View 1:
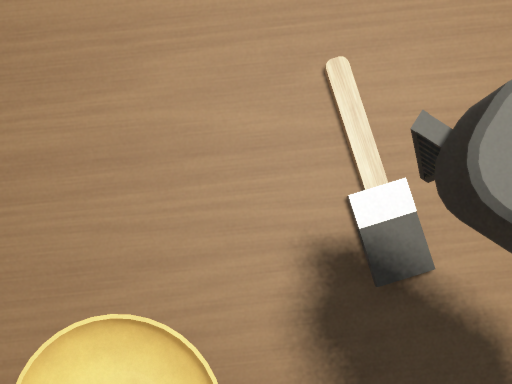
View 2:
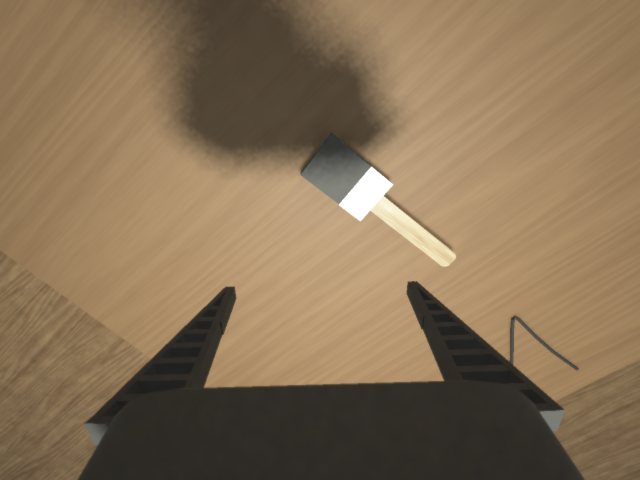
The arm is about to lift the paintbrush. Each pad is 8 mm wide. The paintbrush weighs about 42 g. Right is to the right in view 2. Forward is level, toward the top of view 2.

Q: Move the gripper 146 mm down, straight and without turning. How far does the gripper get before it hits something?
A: All the way

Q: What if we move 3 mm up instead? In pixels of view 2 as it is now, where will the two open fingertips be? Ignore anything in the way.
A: [234, 295] and [408, 290]

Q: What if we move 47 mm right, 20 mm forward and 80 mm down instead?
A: [322, 205] and [449, 201]

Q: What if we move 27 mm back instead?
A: [240, 333] and [401, 329]

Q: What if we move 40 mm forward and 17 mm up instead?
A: [218, 236] and [425, 230]

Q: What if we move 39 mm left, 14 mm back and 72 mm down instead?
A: [204, 253] and [328, 250]

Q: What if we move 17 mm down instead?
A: [241, 276] and [400, 271]

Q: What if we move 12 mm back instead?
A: [237, 310] and [404, 305]

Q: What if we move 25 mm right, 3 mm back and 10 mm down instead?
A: [285, 286] and [447, 281]
